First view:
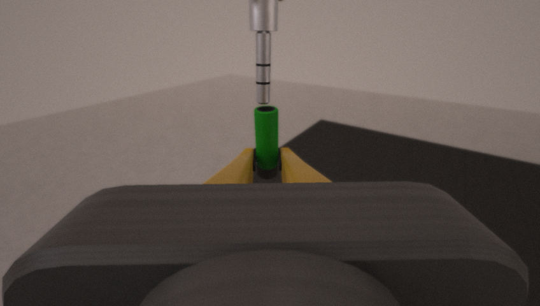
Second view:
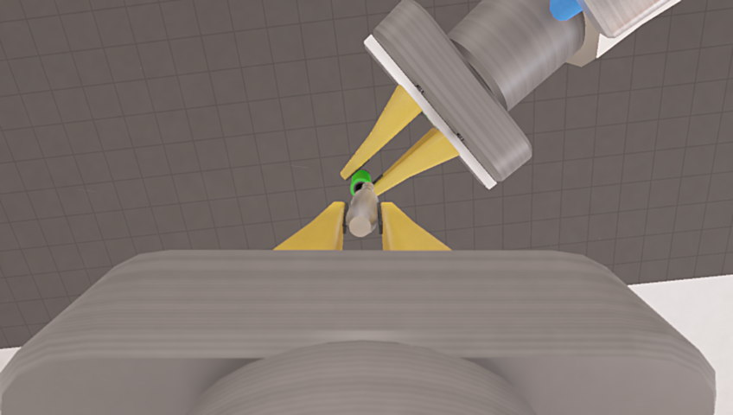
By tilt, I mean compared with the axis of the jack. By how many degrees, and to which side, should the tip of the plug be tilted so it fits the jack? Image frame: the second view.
3° to the left
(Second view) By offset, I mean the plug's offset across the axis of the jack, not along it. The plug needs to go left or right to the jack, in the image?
Left
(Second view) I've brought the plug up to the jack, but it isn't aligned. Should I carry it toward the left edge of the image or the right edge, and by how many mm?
The left edge, 4 mm
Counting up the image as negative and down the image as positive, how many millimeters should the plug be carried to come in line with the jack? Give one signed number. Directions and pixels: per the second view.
+2 mm
